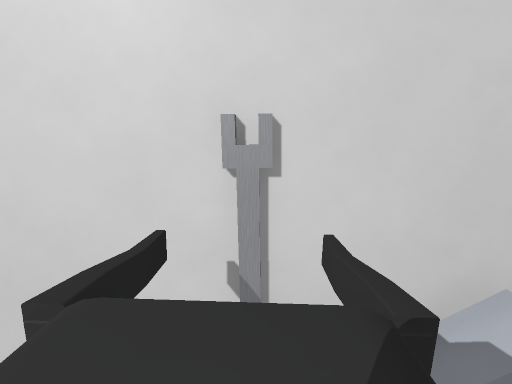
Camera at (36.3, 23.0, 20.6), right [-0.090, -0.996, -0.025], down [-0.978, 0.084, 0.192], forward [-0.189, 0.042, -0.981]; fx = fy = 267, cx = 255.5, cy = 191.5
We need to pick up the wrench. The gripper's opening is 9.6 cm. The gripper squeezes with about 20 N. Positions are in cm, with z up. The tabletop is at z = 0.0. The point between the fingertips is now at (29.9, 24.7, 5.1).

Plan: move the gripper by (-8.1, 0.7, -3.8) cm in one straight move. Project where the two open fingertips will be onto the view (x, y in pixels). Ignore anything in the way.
(189, 320) and (307, 324)

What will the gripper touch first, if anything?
Nothing

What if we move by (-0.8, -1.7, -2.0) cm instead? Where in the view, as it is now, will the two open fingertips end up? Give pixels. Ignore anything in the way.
(202, 242) and (341, 246)

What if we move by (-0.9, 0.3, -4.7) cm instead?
(185, 234) and (306, 237)
